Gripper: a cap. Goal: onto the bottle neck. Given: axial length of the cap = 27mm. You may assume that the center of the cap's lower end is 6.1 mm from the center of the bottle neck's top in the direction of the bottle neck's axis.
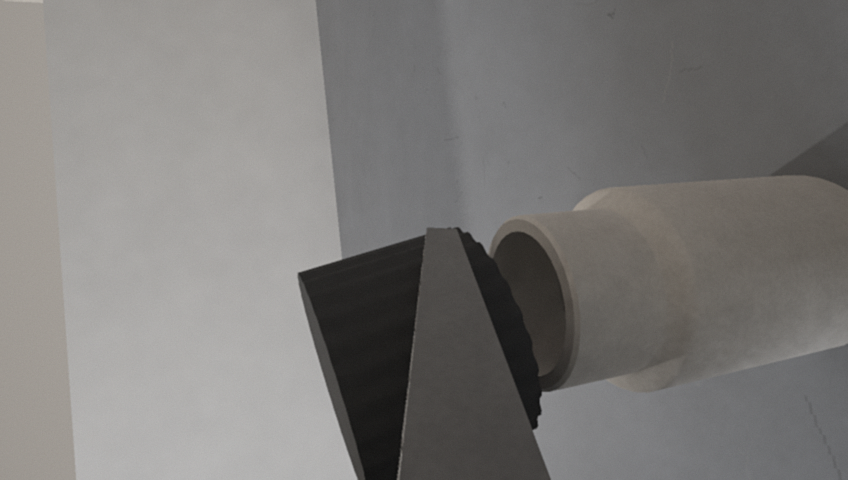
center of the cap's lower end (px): [480, 329]
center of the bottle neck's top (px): [522, 302]
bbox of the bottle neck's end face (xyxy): [484, 219, 574, 388]
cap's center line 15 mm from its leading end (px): [400, 359]
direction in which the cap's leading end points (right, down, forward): [0.91, -0.27, 0.30]
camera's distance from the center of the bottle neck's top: 8.9 cm
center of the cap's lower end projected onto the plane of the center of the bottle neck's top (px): [511, 324]
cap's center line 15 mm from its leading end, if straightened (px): [398, 343]
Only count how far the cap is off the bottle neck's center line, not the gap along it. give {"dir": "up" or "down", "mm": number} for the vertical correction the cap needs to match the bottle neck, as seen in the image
{"dir": "up", "mm": 3.3}
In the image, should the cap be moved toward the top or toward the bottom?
Top
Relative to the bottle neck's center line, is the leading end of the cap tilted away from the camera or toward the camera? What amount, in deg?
4° toward
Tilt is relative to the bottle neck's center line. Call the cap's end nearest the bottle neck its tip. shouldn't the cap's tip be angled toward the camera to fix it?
no
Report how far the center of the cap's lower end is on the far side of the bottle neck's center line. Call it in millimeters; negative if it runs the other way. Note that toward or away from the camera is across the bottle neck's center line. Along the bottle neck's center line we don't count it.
5.4
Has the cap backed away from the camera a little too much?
Yes
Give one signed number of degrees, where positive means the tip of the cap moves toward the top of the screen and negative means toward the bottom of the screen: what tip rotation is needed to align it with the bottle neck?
-10
